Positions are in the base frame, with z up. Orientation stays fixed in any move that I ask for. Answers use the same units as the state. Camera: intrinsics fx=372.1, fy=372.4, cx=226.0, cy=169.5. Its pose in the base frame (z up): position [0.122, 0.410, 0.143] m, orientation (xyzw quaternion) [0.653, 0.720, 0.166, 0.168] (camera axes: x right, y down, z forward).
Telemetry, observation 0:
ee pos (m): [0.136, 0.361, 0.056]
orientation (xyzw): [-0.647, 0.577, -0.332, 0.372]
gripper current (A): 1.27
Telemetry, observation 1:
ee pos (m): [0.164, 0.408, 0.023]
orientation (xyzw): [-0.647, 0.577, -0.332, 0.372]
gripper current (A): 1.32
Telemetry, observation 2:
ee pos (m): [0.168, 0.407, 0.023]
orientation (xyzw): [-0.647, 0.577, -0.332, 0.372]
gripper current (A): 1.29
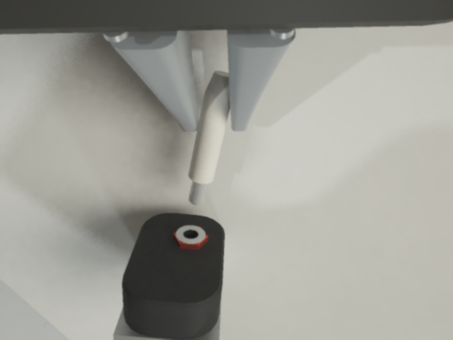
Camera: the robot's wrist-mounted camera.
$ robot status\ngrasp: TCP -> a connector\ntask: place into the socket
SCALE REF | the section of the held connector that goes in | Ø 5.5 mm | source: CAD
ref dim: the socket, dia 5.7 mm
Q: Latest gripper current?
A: 1.29 A

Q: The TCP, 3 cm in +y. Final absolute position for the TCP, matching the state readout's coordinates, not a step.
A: [0.168, 0.437, 0.023]
